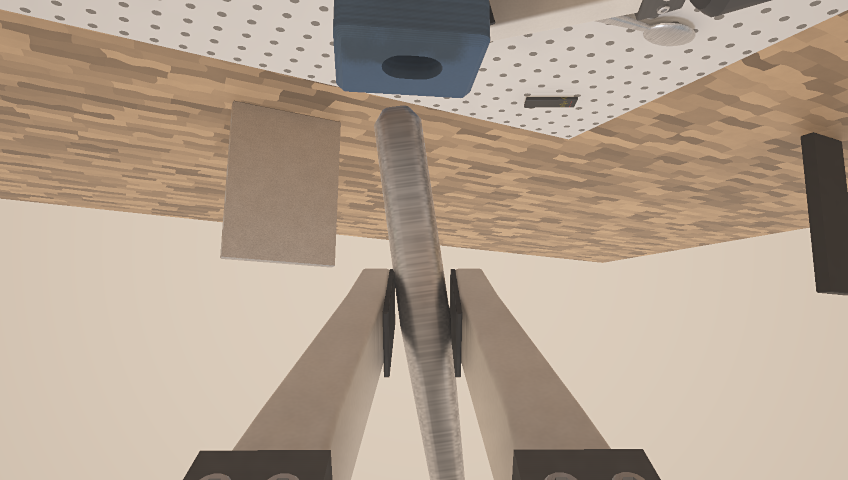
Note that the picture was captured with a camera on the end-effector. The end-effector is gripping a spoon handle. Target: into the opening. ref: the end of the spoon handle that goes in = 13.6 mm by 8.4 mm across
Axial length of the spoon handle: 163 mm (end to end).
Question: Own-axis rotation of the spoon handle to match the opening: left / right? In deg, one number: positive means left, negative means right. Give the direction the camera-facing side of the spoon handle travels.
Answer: -7
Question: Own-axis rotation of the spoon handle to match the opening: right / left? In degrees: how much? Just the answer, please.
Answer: right, 7 deg
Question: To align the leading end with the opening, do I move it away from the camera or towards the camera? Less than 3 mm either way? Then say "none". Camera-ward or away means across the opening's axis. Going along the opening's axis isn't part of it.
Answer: away
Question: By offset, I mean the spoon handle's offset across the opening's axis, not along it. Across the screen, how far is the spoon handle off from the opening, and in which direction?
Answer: 4.6 mm to the left
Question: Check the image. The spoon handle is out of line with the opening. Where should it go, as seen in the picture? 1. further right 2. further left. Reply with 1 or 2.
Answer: 1
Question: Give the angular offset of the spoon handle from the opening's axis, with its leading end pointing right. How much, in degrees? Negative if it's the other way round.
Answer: -8
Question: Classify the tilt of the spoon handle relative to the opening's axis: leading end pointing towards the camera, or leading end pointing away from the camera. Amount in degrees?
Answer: towards, 1 deg
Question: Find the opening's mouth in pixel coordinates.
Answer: x=412, y=67
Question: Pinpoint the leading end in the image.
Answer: x=395, y=110
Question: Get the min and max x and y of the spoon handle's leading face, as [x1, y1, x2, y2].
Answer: [381, 105, 409, 114]
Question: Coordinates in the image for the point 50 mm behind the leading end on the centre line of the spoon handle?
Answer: x=419, y=282
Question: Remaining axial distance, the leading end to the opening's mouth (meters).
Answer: 0.0159 m
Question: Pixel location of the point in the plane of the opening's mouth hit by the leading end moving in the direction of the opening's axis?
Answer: x=396, y=59
